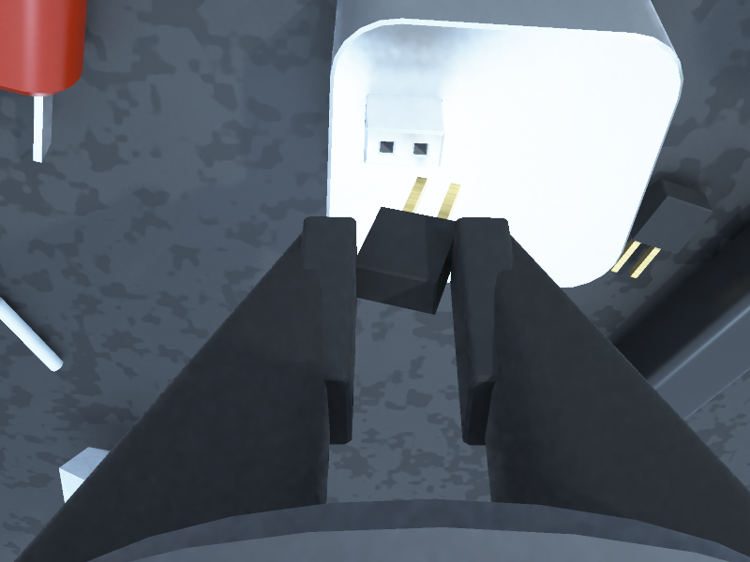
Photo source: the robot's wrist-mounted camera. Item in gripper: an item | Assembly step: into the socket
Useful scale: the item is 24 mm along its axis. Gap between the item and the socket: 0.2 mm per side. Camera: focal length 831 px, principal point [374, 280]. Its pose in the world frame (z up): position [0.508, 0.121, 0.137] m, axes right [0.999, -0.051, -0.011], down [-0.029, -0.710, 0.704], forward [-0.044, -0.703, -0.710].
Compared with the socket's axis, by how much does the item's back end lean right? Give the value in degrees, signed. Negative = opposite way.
-17
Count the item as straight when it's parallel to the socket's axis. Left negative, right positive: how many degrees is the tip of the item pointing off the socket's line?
17°
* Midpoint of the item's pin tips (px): [438, 184]
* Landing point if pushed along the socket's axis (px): [437, 169]
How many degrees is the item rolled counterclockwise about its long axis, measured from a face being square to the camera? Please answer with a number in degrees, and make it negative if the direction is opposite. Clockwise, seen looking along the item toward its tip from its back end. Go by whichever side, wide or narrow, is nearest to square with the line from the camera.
15
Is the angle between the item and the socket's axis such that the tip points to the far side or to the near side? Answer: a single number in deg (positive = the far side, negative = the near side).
3
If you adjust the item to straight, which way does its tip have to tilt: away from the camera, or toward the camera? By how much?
Toward the camera, 3 degrees
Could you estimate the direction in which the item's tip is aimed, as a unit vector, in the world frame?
[0.29, -0.04, -0.96]
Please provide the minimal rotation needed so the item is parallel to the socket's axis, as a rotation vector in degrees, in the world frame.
[2, 17, 0]
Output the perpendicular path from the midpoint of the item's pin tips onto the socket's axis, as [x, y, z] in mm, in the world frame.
[-5.1, 4.0, 0.0]
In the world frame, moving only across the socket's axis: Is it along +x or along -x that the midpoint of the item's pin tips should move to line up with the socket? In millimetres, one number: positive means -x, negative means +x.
5.1
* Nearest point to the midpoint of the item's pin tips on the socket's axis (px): [404, 164]
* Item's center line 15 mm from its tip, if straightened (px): [443, 253]
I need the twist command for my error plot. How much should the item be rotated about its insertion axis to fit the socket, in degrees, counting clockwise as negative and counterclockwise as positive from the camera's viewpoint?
-4°
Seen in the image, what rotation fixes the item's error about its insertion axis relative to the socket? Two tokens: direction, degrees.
clockwise 4
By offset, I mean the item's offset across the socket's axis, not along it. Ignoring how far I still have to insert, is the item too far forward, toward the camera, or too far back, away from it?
It's too far back.
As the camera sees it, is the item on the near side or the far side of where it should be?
the far side
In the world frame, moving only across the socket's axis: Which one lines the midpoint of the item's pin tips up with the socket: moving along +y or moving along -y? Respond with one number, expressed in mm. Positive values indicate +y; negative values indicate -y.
4.0
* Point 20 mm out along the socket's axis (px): [405, 238]
